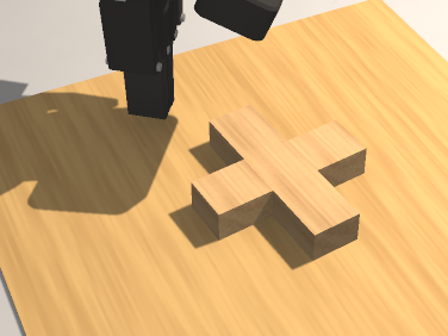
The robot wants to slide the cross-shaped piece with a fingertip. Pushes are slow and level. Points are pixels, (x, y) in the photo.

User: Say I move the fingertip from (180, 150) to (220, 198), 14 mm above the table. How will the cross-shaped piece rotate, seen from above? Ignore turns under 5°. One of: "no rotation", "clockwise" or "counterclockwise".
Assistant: counterclockwise
